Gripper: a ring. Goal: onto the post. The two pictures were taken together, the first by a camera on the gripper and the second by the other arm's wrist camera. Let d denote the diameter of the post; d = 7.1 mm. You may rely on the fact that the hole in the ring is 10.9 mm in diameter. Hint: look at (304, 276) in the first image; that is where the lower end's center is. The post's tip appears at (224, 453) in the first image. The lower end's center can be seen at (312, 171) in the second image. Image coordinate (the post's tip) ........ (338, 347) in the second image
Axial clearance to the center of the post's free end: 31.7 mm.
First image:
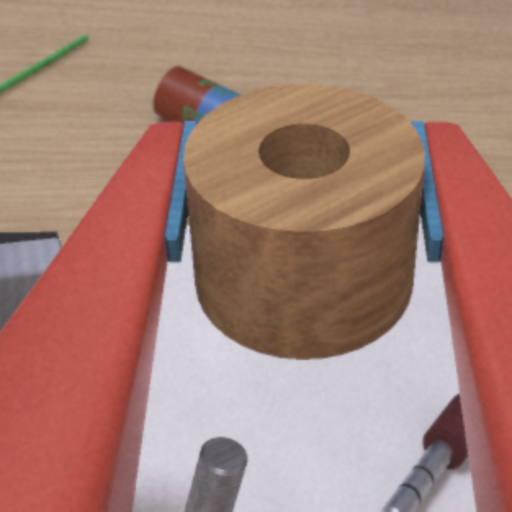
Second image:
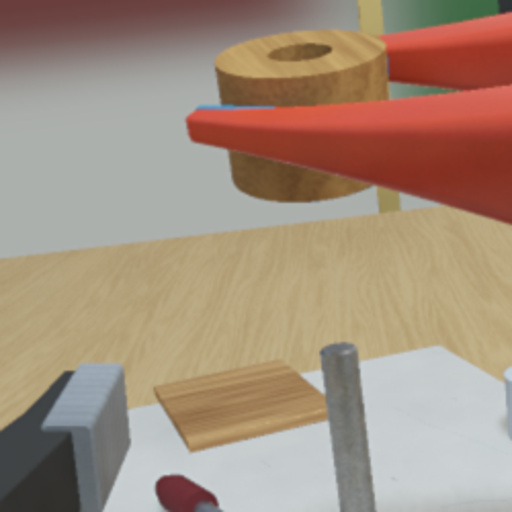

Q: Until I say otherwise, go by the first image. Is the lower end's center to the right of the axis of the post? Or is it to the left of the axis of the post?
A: right

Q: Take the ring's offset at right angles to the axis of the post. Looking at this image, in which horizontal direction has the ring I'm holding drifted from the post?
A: To the right.

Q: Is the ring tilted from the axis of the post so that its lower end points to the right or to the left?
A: right

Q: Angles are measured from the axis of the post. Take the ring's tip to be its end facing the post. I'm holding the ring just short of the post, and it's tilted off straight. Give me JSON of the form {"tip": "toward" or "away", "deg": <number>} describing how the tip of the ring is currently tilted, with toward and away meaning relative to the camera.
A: {"tip": "away", "deg": 9.4}

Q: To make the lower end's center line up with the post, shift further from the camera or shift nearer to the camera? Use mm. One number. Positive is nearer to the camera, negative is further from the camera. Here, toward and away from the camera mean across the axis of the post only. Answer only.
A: 3

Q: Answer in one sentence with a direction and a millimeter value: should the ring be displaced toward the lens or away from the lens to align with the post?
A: It should be displaced 3 mm toward the lens.
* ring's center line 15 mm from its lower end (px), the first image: (304, 188)
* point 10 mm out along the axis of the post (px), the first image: (238, 403)
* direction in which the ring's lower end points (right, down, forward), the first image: [0.00, 0.81, 0.58]
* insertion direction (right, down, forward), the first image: [-0.23, 0.86, 0.46]
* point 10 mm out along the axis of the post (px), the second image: (331, 294)
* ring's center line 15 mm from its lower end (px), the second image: (303, 87)
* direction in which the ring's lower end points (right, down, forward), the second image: [0.09, 0.83, 0.55]
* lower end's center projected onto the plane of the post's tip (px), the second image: (333, 340)
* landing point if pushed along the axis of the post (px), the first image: (253, 444)

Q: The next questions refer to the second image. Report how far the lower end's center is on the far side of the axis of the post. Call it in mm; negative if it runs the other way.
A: 5

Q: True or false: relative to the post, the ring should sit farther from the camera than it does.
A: False

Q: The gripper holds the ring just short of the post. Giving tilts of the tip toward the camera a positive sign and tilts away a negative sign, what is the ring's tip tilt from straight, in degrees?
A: -15.3°

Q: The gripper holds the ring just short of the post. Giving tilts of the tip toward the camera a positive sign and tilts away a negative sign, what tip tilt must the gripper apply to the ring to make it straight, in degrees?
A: +15.3°
